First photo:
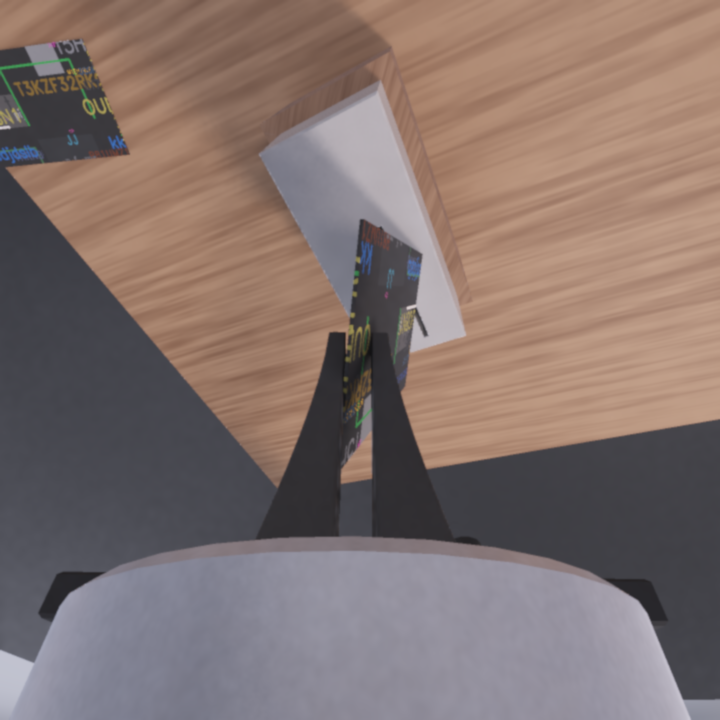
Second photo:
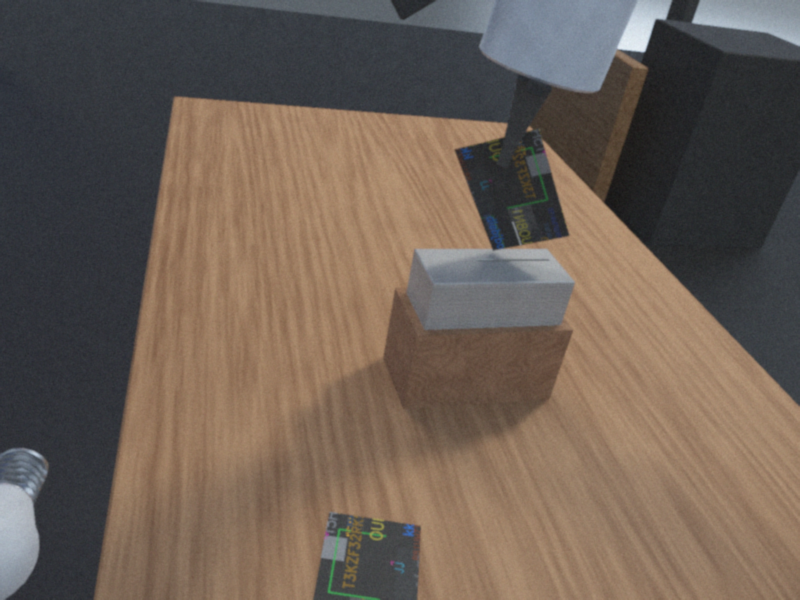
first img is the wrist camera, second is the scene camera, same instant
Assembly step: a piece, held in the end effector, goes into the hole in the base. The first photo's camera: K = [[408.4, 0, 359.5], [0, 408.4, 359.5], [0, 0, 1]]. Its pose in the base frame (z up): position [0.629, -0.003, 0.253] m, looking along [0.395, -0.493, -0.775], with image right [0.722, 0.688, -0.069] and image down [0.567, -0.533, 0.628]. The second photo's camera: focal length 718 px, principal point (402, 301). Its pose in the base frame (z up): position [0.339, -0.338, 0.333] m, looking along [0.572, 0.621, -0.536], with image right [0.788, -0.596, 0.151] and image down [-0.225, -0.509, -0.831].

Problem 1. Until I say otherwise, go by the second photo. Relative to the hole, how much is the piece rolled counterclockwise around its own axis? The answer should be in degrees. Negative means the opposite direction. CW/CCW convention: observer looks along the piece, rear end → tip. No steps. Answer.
-26
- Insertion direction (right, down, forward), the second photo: [-0.15, 0.83, 0.54]
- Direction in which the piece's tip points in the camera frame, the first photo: [0.28, -0.17, 0.95]
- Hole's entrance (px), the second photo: (513, 260)
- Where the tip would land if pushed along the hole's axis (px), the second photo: (525, 260)
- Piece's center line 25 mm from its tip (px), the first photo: (401, 327)
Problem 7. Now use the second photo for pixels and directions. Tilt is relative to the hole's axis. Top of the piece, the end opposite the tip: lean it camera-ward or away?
Away
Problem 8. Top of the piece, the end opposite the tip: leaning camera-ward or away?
Camera-ward
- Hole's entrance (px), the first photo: (404, 286)
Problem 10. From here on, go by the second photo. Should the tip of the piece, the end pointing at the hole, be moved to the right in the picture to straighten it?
No
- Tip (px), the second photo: (530, 243)
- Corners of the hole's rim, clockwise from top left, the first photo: (376, 228), (381, 226), (428, 335), (423, 337)
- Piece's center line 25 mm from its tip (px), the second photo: (521, 215)
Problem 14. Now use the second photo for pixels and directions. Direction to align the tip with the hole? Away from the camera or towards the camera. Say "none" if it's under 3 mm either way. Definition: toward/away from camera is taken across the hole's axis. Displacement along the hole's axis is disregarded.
Towards
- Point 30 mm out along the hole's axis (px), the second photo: (524, 221)
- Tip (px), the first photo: (412, 322)
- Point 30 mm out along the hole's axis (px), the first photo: (406, 327)
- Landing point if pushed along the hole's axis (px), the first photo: (411, 304)
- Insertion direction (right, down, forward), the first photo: [0.07, -0.63, 0.77]
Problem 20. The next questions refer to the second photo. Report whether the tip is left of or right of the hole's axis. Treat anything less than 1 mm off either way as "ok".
Right
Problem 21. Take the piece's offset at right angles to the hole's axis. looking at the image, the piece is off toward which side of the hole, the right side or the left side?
the right side
